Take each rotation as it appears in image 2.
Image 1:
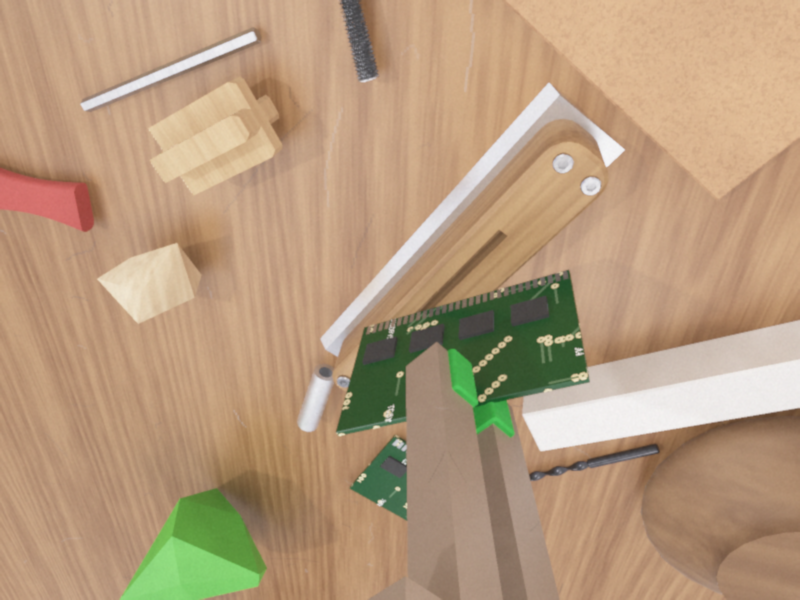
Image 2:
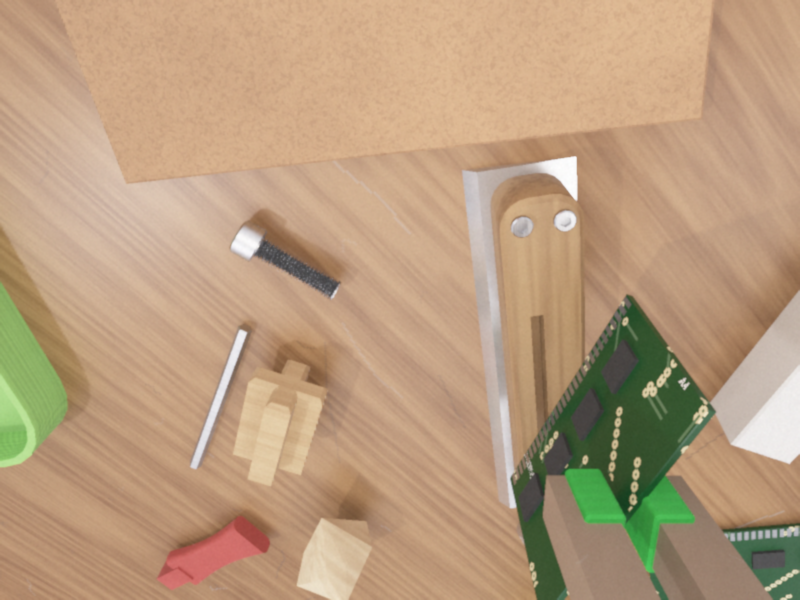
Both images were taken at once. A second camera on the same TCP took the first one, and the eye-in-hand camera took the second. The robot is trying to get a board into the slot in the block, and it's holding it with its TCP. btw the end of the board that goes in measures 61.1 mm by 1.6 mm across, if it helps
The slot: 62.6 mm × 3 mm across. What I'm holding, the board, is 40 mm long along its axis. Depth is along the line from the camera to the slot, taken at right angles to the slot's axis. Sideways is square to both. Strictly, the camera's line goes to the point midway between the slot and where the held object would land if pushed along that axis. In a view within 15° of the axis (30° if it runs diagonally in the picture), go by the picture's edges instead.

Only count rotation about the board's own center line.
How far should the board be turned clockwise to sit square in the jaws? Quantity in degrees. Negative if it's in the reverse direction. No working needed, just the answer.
-20.4
